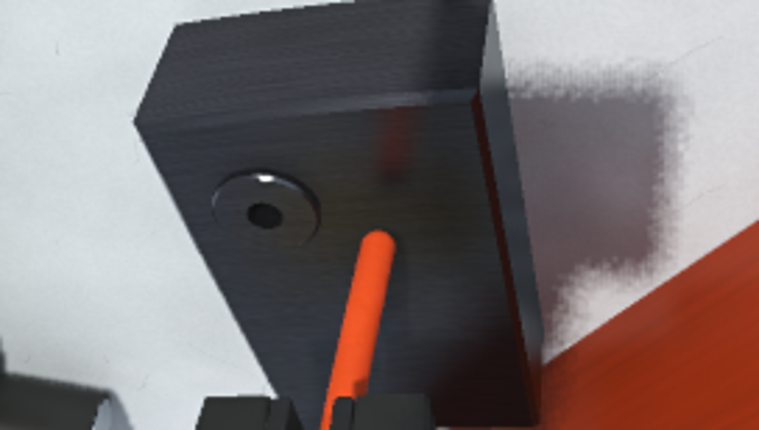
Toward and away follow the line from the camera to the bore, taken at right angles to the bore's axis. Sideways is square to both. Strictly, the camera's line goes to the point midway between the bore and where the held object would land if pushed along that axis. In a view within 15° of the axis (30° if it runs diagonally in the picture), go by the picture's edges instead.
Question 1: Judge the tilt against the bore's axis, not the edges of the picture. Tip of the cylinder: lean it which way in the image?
Left

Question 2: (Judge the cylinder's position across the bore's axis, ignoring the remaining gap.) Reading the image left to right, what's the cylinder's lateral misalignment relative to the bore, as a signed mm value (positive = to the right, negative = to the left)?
+15.9 mm

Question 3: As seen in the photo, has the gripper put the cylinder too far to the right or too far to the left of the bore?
It has put it too far to the right.
